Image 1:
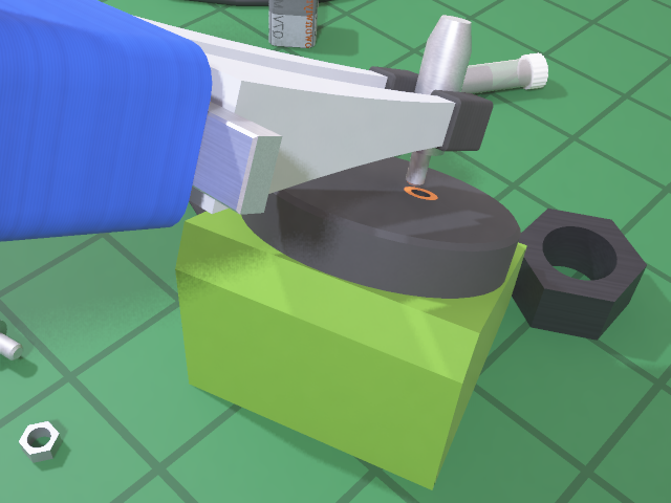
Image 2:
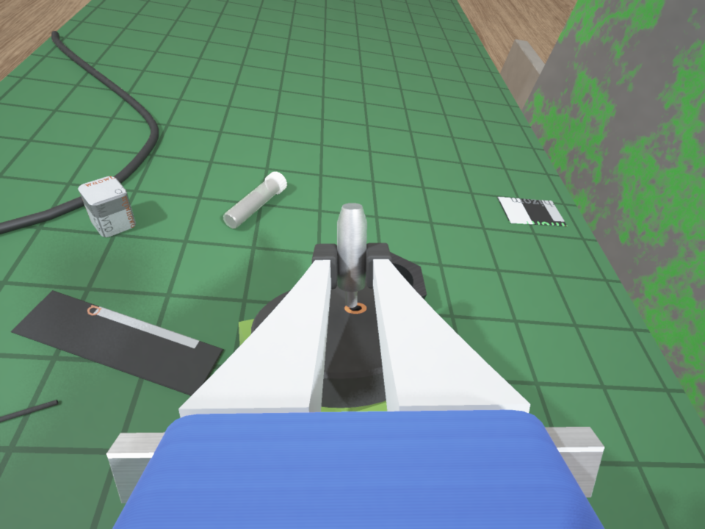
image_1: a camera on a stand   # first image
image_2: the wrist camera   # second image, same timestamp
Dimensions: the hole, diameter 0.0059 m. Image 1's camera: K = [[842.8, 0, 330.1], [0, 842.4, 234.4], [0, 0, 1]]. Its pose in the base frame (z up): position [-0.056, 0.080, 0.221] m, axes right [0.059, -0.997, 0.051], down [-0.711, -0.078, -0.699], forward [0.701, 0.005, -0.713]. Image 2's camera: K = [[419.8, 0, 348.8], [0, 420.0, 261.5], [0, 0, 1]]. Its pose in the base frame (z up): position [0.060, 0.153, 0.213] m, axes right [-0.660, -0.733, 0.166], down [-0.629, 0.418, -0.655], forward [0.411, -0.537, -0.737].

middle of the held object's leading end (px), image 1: [413, 183]
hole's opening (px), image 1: [420, 193]
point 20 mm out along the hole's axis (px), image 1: [440, 127]
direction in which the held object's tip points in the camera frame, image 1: [-0.20, 0.89, 0.41]
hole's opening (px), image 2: [355, 308]
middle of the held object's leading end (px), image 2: [351, 305]
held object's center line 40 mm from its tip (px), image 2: [352, 223]
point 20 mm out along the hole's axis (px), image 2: [355, 268]
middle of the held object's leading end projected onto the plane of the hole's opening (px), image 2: [351, 310]
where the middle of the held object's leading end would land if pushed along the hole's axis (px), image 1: [411, 191]
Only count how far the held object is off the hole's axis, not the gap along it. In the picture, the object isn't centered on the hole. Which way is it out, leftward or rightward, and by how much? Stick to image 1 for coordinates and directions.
Leftward, 3 mm
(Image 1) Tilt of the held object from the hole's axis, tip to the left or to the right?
right
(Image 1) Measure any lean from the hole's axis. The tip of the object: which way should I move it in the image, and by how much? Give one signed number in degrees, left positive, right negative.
2°
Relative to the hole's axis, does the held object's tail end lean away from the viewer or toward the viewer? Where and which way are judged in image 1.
toward
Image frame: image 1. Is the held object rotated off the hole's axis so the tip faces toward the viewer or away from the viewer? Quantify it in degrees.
away, 4°
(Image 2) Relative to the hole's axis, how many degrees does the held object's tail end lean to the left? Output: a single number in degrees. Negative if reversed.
-1
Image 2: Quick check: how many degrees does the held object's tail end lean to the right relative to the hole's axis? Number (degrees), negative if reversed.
1
